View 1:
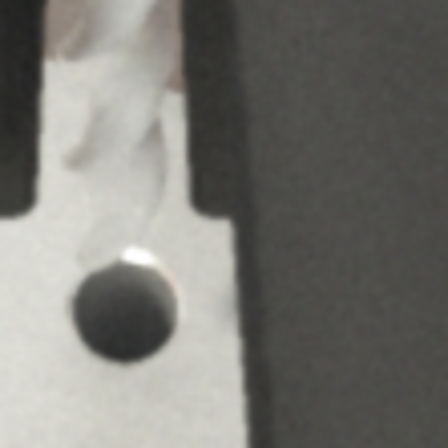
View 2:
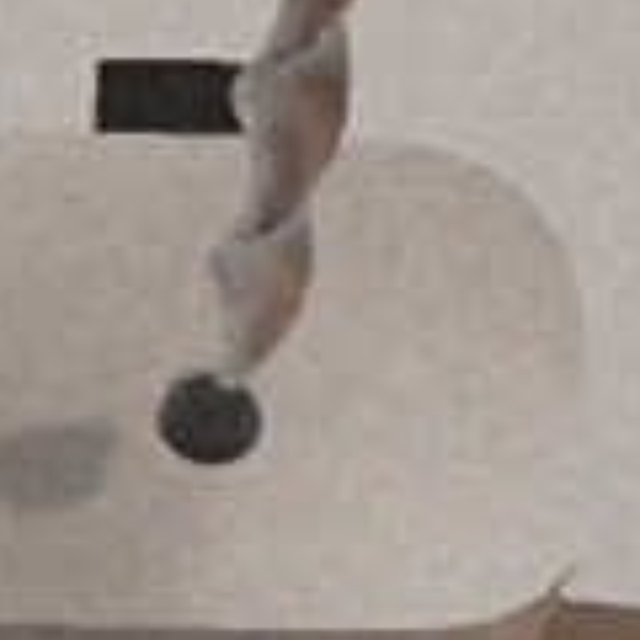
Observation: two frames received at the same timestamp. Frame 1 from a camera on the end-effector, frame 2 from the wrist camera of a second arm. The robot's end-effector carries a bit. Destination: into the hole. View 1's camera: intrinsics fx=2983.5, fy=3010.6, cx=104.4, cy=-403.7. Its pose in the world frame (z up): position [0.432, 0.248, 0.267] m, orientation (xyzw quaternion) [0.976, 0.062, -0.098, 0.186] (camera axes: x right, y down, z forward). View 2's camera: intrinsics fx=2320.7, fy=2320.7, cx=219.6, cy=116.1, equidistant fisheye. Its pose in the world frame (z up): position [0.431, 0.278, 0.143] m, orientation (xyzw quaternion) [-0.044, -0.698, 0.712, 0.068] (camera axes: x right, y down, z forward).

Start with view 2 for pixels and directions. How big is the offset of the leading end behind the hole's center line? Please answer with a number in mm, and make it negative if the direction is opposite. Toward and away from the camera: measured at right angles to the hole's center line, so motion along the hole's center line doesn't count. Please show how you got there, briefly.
View 2: leading end at (242, 348), hole at (209, 416)
View 1: leading end at (113, 231), hole at (125, 308)
Let g be the gap along the axis, d the offset away from view 2's camera, and s the offset to the right in view 2
s ≈ 1.1 mm
In view 2 it looks 3.8 mm out along the axis: 0.5 g + 0.87 d - 0.01 s = 3.8
In view 1 it looks 3.9 mm out along the axis: 0.32 g - 0.86 d + 0.4 s = 3.9
Solving: g = 8.9 mm, d = -0.7 mm
So: -0.7
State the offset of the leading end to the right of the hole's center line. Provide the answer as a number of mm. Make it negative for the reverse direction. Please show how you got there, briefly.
Leading end at (242, 348), hole at (209, 416)
Gap along the axis ≈ 8.9 mm
Pushed straight in, it lands at (226, 430)
Its miss has a component of 19.5 px to the right
Scale that way ≈ 17.84 px/mm
Offset = 19.5 / 17.84 = 1.1 mm
So: 1.1
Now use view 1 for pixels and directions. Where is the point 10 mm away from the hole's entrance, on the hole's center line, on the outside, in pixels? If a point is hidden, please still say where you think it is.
(125, 245)
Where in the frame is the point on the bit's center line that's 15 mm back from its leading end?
(113, 122)
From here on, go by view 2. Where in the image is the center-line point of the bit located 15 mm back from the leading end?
(273, 184)
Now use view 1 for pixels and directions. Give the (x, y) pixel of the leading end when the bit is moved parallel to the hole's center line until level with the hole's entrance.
(113, 288)
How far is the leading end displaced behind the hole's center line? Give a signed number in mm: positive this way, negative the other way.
1.1
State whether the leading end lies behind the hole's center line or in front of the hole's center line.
Behind
